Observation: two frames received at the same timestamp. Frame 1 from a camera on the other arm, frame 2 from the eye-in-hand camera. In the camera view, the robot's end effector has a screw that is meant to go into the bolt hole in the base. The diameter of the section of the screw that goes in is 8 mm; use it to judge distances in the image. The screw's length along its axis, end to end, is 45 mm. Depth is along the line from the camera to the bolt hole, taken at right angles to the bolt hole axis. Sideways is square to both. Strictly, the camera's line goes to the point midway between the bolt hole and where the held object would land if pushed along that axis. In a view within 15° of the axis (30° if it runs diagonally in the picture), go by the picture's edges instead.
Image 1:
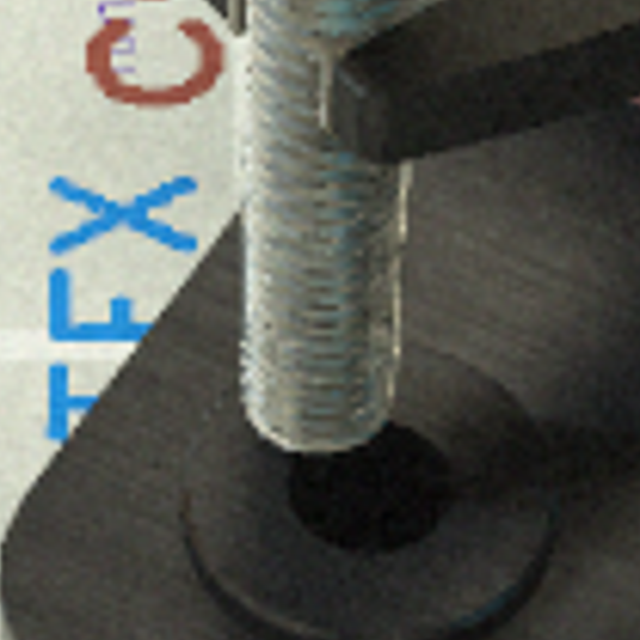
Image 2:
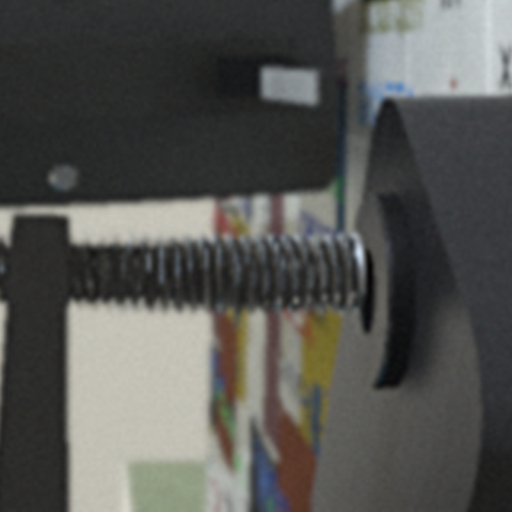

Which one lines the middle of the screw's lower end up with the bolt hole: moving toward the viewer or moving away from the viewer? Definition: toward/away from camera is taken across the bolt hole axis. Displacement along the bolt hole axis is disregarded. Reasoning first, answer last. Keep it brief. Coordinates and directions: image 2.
Image 2: leading end at (357, 272), bolt hole at (366, 291)
Image 1: leading end at (317, 397), bolt hole at (370, 485)
Let g be the gap along the axis, d the offset away from image 2's camera, and s the offset downward in image 2
s ≈ -1.9 mm
In image 2 it looks 0.8 mm out along the axis: 0.98 g + 0.2 d = 0.8
In image 1 it looks 4.4 mm out along the axis: 0.58 g - 0.79 d + 0.2 s = 4.4
Solving: g = 1.8 mm, d = -4.7 mm
Answer: Away
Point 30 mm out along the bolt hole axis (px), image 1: (392, 103)
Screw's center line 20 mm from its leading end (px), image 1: (327, 147)
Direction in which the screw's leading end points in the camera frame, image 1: [0.00, 0.56, 0.83]
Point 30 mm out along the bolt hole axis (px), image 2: (54, 292)
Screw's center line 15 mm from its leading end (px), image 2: (197, 274)
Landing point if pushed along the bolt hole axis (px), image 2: (376, 272)
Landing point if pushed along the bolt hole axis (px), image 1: (316, 418)
